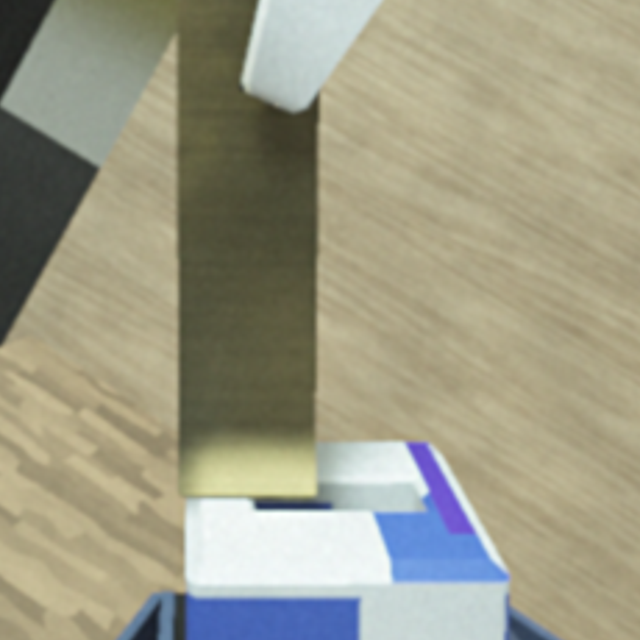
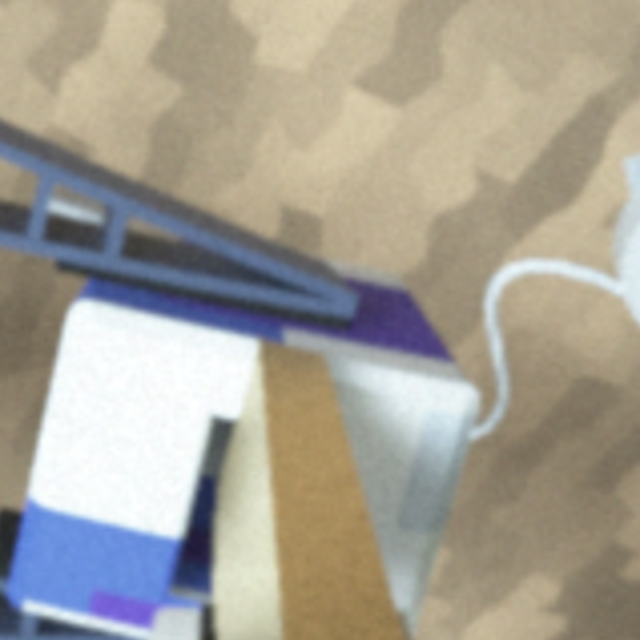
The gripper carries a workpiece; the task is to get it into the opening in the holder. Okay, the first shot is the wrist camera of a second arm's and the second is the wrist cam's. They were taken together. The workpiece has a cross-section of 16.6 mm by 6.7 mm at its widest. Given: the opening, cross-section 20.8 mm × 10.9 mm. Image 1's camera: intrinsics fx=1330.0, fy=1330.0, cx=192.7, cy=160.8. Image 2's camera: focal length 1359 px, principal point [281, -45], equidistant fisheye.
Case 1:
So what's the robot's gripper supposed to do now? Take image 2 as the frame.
Move the workpiece 3 mm to the left and 11 mm away from the viewer. Then slide it straight in.
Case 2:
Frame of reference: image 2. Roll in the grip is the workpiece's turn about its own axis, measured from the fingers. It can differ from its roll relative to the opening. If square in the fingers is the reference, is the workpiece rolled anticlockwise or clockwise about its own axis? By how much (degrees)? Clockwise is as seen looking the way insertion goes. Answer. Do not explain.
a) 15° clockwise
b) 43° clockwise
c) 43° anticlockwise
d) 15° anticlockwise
a
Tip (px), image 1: [245, 491]
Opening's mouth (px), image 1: [336, 492]
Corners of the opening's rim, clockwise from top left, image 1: [250, 477], [413, 476], [429, 509], [255, 509]
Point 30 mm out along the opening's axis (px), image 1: [339, 252]
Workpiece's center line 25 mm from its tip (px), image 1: [246, 292]
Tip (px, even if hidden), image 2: [270, 421]
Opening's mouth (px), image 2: [242, 521]
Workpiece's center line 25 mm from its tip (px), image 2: [278, 506]
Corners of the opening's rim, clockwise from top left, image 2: [212, 416], [319, 439], [271, 620], [168, 598]
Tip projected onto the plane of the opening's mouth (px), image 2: [270, 420]
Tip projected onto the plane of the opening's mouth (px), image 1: [245, 492]
